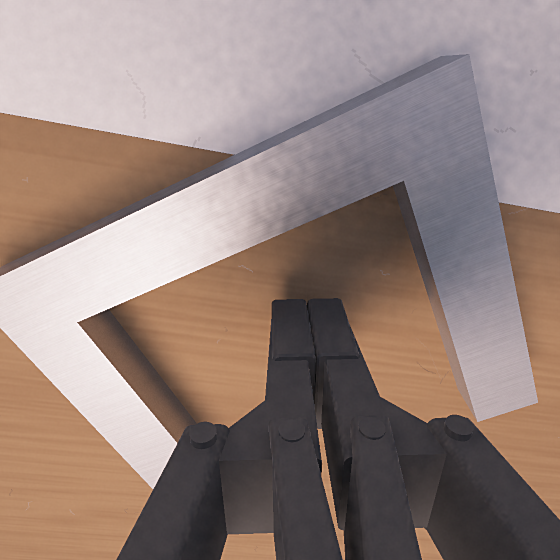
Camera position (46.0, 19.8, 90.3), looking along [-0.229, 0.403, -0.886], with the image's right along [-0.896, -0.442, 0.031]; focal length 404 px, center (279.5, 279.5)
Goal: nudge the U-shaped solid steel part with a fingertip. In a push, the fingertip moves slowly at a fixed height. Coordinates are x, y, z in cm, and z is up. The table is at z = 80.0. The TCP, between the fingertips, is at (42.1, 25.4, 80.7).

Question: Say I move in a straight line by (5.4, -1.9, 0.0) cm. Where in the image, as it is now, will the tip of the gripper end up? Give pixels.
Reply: (145, 197)

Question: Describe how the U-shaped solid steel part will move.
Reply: It slides along with almost no turn.
